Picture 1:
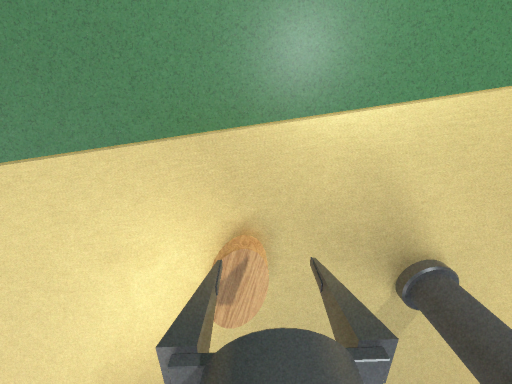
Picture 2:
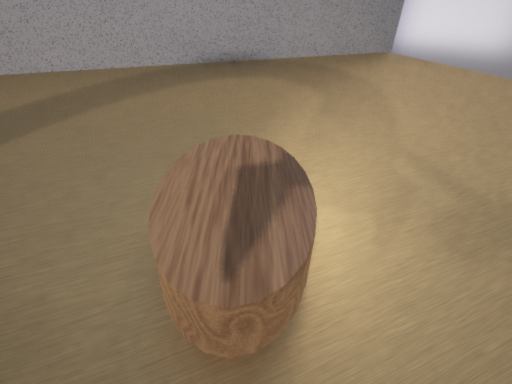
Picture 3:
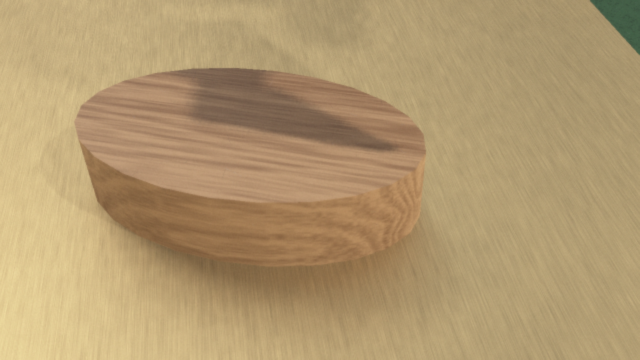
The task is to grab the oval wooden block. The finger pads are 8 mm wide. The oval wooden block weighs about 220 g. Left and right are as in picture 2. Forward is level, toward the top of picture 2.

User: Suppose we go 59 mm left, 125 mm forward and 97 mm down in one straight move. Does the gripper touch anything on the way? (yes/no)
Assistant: no
